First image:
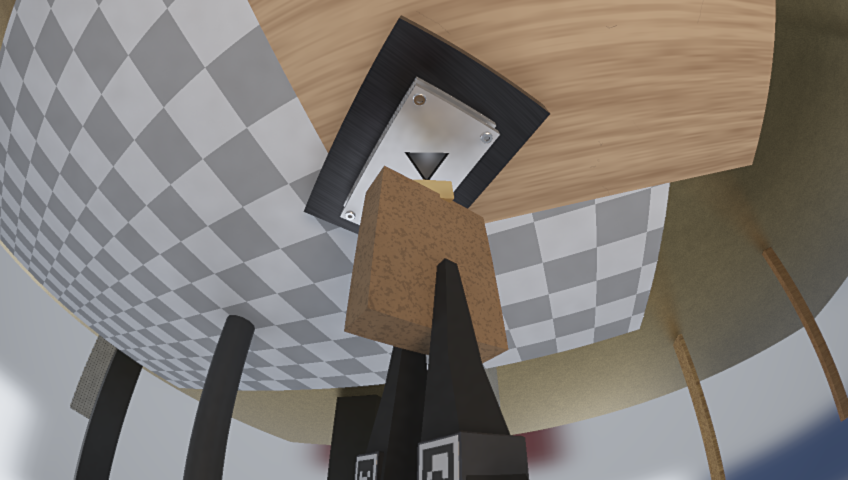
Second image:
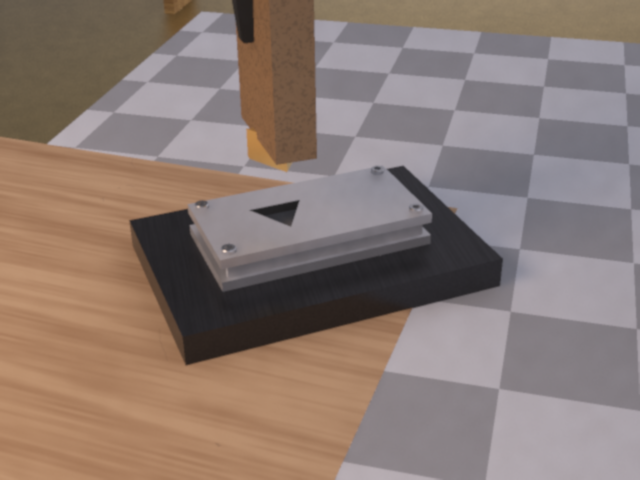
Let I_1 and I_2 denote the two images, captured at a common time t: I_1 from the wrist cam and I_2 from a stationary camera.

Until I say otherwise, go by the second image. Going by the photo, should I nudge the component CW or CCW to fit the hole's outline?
Nudge it 3° CCW.
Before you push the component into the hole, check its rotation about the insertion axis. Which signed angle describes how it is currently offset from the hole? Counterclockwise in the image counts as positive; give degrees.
-3°
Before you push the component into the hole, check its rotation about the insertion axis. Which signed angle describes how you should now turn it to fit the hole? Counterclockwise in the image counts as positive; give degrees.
+3°
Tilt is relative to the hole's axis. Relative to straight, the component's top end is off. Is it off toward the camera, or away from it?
away
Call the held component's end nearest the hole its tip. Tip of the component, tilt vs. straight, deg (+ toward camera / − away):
2°
